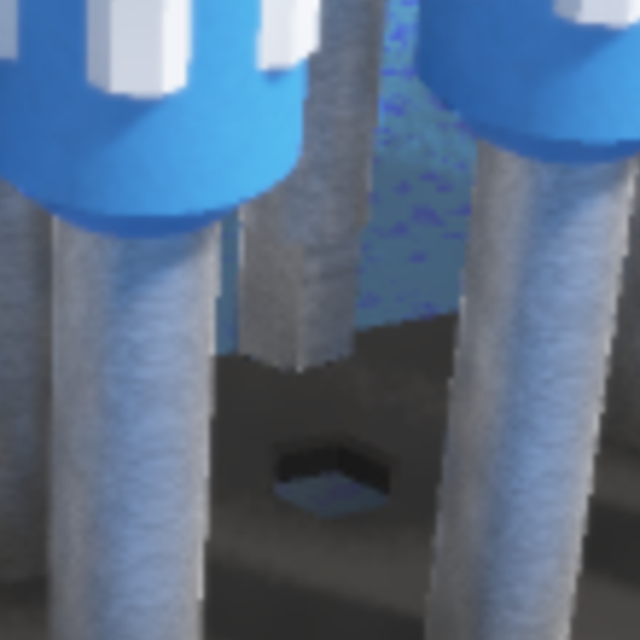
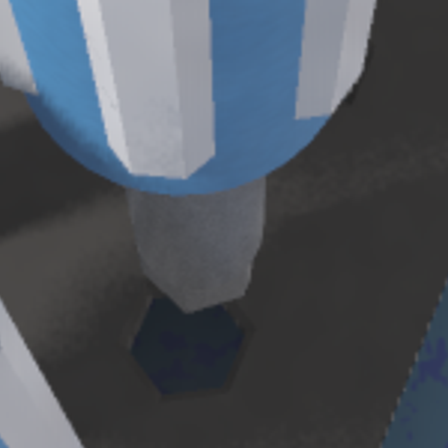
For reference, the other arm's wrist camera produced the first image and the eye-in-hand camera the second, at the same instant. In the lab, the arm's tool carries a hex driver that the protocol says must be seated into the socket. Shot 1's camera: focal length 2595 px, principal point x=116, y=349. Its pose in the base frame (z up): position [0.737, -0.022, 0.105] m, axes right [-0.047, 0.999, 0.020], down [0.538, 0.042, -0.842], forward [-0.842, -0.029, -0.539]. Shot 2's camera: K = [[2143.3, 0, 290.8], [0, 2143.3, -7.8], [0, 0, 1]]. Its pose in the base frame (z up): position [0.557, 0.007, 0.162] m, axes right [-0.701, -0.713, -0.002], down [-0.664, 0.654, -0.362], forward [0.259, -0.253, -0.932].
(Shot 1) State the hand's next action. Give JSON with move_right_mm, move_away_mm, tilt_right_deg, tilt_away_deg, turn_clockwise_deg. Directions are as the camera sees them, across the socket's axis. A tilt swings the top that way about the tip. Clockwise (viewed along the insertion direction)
{"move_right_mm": 3.5, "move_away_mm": 1.6, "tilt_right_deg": 0, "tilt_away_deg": -3, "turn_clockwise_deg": 10}
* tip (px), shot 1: x=291, y=344
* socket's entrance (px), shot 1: x=332, y=473
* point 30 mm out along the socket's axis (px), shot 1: x=363, y=90
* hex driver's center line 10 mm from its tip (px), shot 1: x=301, y=212
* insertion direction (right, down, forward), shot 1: [-0.02, 0.84, 0.54]
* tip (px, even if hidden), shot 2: x=200, y=255
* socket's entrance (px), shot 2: x=185, y=337
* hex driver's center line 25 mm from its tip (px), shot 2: x=194, y=171
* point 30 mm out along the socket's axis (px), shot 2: x=163, y=236
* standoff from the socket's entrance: 11.5 mm
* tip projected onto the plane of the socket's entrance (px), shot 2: x=207, y=292
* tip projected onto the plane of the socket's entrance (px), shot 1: x=282, y=482
